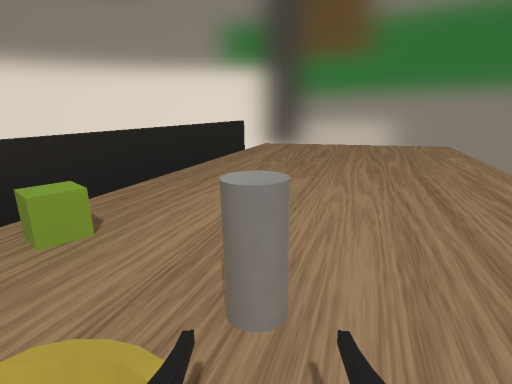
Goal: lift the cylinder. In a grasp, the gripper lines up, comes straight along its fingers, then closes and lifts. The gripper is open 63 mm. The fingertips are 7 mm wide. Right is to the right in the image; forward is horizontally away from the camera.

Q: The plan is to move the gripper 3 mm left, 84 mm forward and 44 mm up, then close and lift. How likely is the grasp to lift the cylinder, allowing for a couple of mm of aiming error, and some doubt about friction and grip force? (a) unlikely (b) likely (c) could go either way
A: b

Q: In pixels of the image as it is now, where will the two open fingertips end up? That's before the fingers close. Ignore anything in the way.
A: (210, 191) and (303, 190)

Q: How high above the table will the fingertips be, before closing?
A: 97 mm
